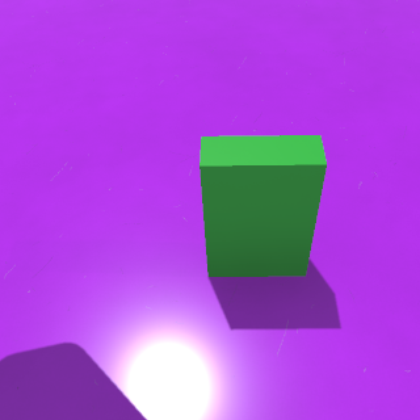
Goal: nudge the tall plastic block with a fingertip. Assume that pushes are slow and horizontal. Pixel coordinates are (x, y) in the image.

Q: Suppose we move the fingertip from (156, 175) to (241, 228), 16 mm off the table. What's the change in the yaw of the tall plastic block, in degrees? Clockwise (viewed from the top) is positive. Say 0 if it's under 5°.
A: -18
